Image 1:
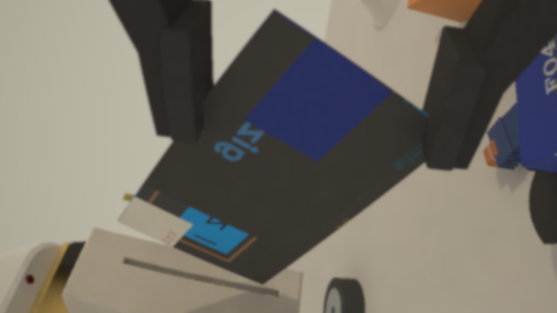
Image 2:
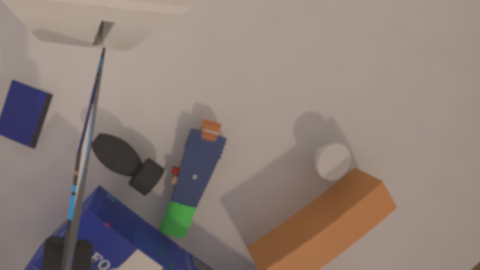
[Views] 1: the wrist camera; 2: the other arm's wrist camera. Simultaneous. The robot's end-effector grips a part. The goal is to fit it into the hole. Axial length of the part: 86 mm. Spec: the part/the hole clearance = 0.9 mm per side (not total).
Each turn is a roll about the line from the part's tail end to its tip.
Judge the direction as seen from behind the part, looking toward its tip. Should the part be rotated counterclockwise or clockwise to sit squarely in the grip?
clockwise
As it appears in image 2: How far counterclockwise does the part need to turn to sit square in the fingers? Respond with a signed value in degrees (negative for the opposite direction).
4.5
